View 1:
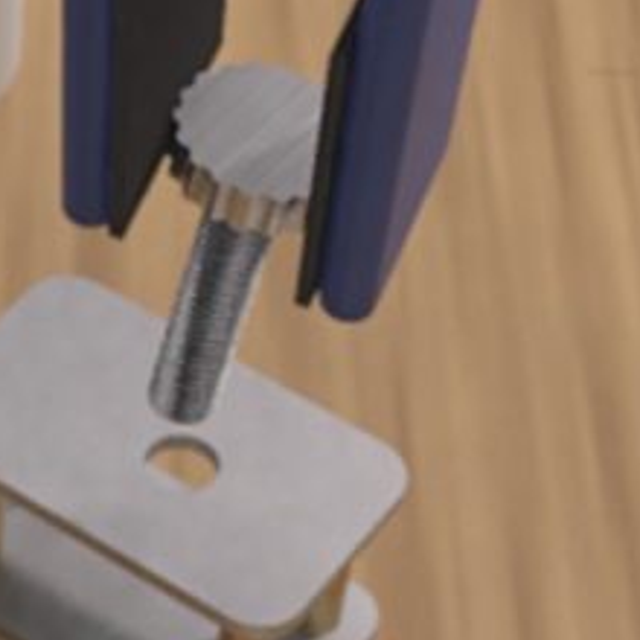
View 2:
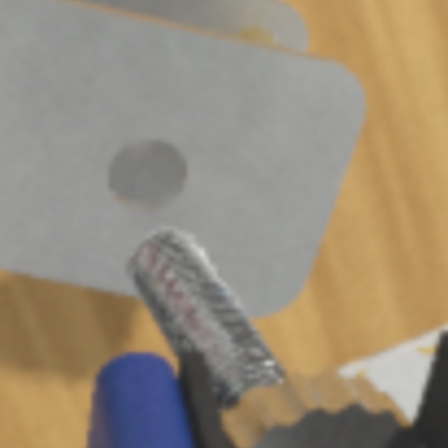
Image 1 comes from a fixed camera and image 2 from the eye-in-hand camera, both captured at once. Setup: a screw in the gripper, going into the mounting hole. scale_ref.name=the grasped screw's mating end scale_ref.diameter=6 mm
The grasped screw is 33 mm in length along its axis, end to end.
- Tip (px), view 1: (181, 399)
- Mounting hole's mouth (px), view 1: (182, 463)
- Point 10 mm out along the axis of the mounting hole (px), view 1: (190, 388)
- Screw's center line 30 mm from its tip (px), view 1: (258, 159)
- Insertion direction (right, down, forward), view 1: [-0.08, 0.65, 0.76]
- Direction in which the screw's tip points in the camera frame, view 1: [-0.20, 0.60, 0.78]
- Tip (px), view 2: (163, 259)
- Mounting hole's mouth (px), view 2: (147, 175)
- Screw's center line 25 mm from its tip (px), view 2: (269, 431)
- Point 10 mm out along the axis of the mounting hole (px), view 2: (163, 224)
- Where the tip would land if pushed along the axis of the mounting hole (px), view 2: (146, 202)
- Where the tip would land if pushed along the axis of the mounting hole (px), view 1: (172, 483)

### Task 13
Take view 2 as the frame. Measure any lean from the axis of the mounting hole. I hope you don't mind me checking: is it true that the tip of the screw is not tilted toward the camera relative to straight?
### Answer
No

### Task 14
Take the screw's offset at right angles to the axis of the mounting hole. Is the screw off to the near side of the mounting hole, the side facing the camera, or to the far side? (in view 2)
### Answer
far

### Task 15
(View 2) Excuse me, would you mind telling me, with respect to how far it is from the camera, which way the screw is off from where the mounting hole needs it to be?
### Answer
Too far from the camera

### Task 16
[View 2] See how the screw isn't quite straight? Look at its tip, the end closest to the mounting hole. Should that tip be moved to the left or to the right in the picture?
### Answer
Right

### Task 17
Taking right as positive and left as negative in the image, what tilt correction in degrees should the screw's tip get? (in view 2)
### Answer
7°

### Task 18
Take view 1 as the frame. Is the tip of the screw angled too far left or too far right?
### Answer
Too far left

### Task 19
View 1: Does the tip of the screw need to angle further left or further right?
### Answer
Further right
